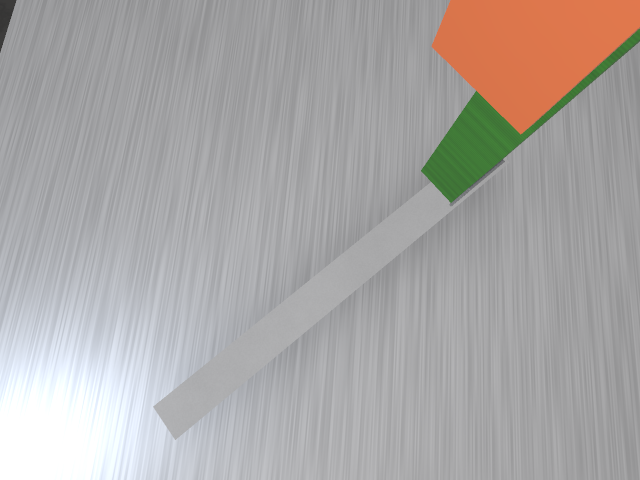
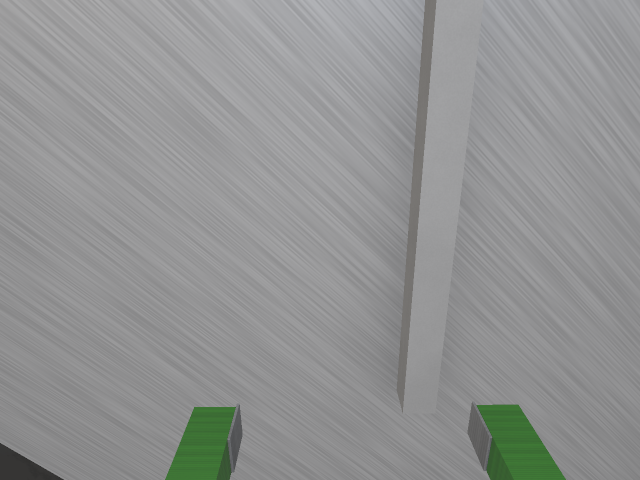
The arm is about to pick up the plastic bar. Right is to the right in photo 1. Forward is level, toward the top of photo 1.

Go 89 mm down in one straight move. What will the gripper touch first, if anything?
The plastic bar
